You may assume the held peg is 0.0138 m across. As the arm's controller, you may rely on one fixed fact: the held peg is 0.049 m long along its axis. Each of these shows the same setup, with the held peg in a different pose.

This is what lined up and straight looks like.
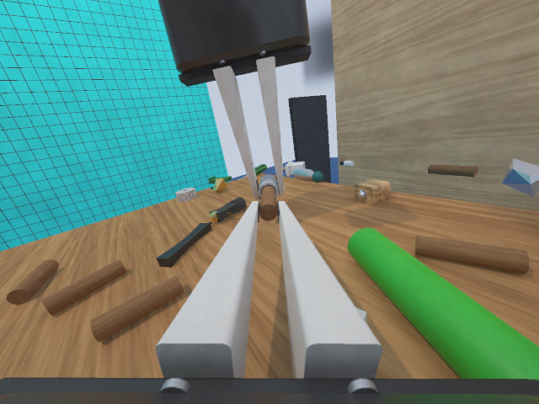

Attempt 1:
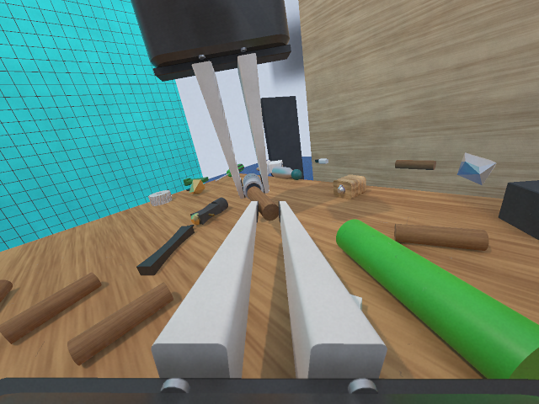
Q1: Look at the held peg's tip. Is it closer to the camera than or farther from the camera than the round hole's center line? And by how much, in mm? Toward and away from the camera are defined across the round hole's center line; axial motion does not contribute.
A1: 2.1 mm farther
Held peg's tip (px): (253,193)
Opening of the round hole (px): (253,190)
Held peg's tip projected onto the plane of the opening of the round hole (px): (253,192)

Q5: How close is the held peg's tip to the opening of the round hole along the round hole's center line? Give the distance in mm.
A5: Unclear from this far: about 0 to 6 mm. A closer look would help.

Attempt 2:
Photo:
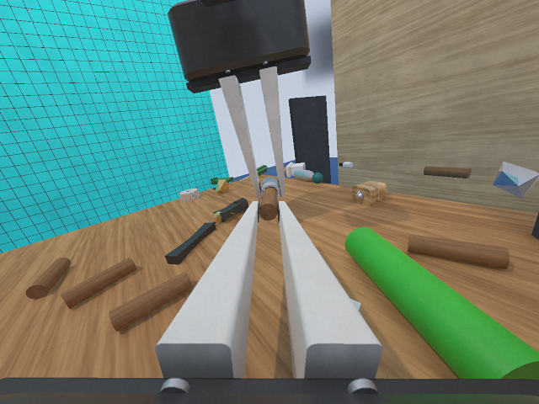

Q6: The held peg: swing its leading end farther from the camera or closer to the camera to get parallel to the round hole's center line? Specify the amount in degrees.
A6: 3 degrees closer

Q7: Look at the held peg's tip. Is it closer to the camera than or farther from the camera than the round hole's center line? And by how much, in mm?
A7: 2.6 mm closer

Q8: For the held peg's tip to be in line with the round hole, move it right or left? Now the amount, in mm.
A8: 0.2 mm right
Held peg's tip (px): (270,194)
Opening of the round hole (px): (270,193)
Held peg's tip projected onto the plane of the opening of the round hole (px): (270,191)

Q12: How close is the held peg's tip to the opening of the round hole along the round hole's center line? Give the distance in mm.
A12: Unclear from this far: about 0 to 15 mm. A closer look would help.

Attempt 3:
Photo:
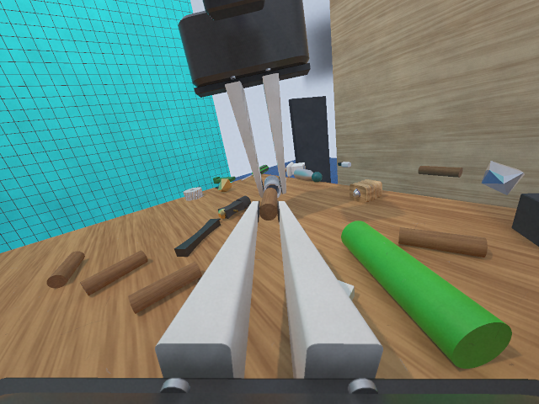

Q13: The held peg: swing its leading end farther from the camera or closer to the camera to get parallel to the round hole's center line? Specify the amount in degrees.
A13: 3 degrees closer

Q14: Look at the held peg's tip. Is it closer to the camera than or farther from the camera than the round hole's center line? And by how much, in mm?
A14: 4.4 mm closer

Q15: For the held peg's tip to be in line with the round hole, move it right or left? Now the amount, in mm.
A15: 2.2 mm right
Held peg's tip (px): (270,194)
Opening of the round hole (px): (272,191)
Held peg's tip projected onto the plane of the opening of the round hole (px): (270,187)

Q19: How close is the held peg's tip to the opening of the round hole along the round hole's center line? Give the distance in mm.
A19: Unclear from this far: about 7 to 30 mm. A closer look would help.

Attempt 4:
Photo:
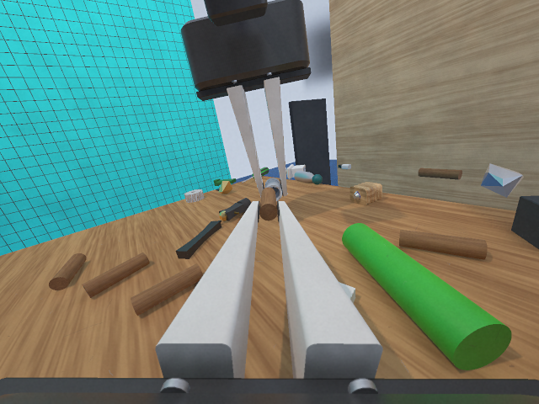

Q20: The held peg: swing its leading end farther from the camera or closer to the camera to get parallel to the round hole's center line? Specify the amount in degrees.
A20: 2 degrees closer

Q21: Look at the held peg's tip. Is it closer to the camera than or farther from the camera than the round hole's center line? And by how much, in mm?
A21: 7.8 mm closer

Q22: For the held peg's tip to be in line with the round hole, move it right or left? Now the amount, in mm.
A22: 5.2 mm right
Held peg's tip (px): (268,193)
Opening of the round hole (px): (273,193)
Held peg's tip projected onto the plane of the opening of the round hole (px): (268,187)

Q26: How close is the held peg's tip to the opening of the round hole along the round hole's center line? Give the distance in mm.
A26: Unclear from this far: about 7 to 30 mm. A closer look would help.

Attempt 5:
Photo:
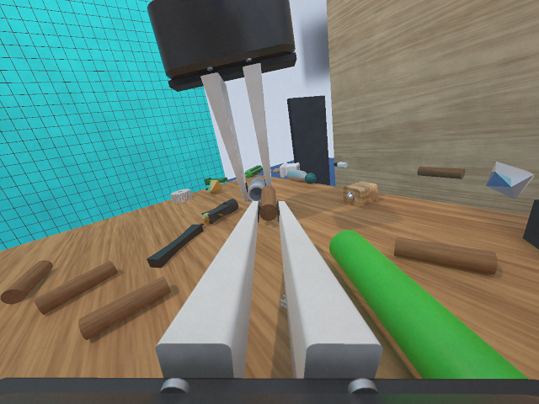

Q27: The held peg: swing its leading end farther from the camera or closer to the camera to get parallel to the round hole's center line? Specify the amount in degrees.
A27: 0 degrees

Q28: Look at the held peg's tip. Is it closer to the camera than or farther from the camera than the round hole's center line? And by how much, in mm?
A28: 4.8 mm closer

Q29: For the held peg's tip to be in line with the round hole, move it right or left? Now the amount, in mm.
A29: 11.3 mm left
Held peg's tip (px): (268,192)
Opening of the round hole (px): (256,194)
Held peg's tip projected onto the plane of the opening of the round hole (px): (268,191)

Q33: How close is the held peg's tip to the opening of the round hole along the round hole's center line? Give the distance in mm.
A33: Unclear from this far: about 0 to 9 mm. A closer look would help.

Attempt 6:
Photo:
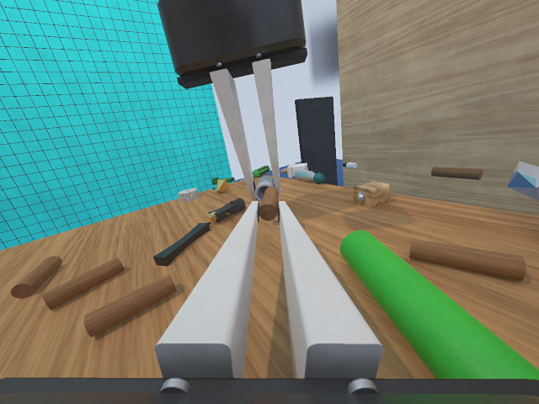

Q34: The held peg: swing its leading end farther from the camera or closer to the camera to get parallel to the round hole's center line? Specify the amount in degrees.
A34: 0 degrees

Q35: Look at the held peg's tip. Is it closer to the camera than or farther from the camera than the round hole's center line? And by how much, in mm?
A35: 1.4 mm closer

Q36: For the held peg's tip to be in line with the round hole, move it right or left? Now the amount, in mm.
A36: 6.9 mm left
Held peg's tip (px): (271,193)
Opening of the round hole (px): (264,193)
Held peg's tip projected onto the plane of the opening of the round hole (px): (271,193)

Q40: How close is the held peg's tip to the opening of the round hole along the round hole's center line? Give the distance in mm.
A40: Unclear from this far: about 0 to 5 mm. A closer look would help.

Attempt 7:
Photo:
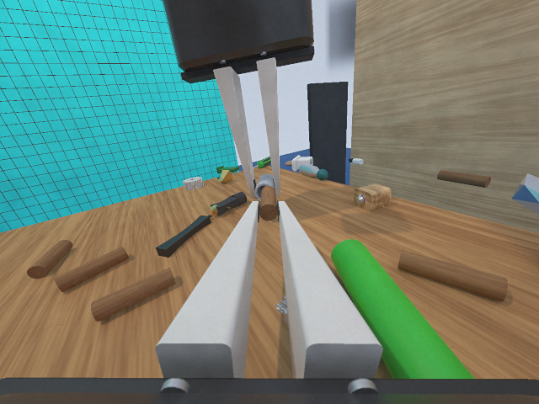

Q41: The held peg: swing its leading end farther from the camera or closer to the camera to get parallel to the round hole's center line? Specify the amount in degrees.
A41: 5 degrees closer

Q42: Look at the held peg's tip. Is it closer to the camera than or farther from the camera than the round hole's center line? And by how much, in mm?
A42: 3.0 mm closer

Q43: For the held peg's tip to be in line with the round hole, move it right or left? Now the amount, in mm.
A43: 4.1 mm left
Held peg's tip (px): (268,192)
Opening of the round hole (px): (264,192)
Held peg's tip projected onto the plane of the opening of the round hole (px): (268,191)

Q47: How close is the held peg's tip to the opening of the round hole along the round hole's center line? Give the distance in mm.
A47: Unclear from this far: about 0 to 9 mm. A closer look would help.
